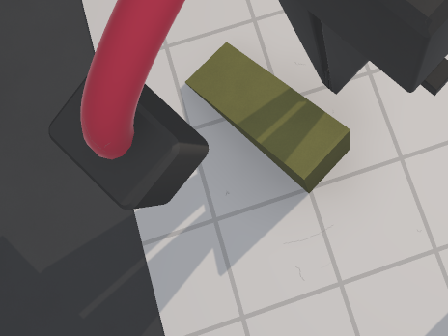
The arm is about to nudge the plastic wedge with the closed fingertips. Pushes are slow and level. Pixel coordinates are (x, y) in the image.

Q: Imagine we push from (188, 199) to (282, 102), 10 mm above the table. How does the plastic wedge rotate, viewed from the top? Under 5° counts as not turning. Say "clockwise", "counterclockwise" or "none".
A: clockwise
